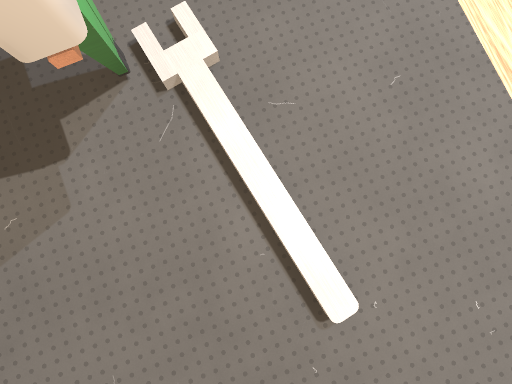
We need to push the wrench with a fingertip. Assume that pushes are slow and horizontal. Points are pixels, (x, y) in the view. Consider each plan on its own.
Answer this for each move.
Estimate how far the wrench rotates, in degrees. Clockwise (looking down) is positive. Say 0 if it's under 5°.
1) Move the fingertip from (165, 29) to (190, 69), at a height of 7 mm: 0
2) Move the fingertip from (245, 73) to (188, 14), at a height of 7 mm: 0
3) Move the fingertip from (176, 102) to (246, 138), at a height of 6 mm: 9
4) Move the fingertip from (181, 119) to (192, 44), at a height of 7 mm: 12
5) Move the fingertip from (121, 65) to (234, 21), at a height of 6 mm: 28
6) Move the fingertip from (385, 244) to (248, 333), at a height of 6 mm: 25
